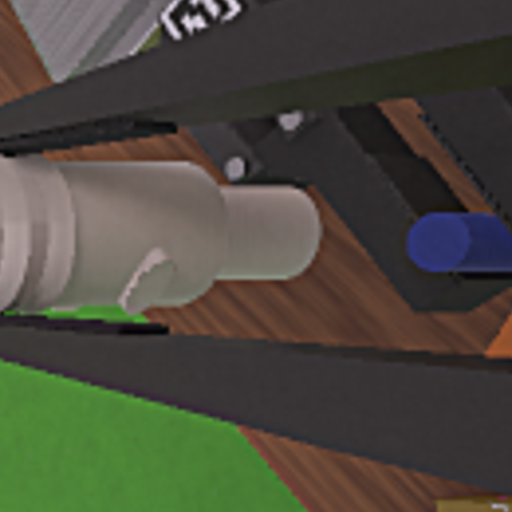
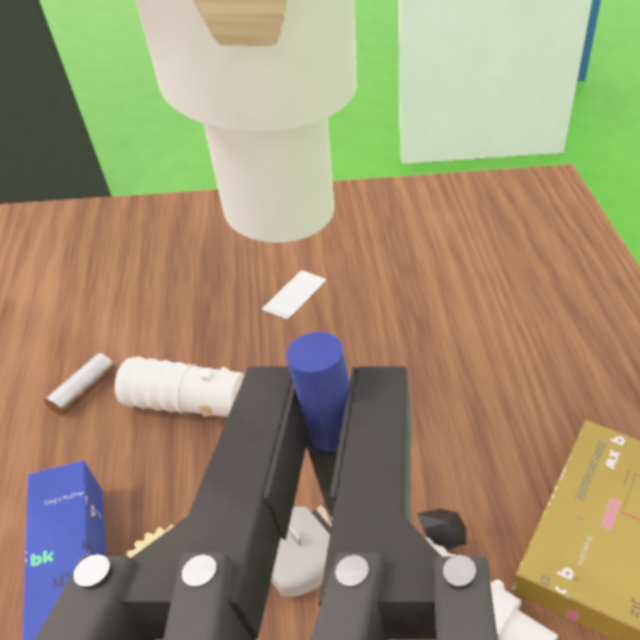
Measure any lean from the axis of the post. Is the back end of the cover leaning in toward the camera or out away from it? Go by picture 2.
toward

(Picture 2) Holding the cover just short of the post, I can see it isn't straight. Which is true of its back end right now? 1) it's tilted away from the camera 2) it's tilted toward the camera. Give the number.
2

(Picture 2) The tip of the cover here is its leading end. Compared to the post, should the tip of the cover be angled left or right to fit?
Right.

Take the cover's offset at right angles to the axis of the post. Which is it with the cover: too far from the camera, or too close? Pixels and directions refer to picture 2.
Too close to the camera, 2.0 mm.

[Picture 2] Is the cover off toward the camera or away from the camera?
toward the camera

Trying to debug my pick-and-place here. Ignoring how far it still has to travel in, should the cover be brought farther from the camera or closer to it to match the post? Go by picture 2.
Farther
